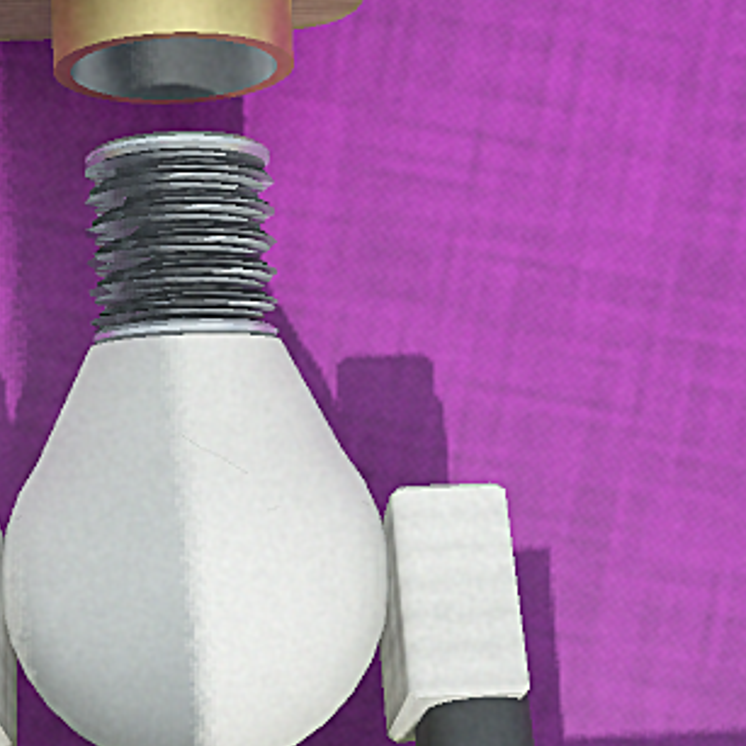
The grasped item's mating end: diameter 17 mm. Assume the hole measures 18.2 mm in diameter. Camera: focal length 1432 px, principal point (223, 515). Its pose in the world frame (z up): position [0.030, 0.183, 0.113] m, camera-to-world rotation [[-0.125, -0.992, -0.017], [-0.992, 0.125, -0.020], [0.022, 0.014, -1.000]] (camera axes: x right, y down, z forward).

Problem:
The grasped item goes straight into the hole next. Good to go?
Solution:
Yes. It's lined up and straight, so slide it straight in.

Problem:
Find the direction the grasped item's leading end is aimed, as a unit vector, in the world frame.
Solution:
[1.00, -0.08, 0.00]
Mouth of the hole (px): (174, 71)
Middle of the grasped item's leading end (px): (177, 153)
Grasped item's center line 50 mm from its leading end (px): (201, 715)
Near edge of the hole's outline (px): (172, 38)
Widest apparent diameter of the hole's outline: 206 px
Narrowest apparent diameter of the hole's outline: 61 px
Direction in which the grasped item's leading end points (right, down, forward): [-0.04, -1.00, -0.01]
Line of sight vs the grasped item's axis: 76.6°
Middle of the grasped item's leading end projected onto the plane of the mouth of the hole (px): (174, 71)
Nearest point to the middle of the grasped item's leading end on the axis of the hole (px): (177, 153)
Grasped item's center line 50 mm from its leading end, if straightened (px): (201, 715)
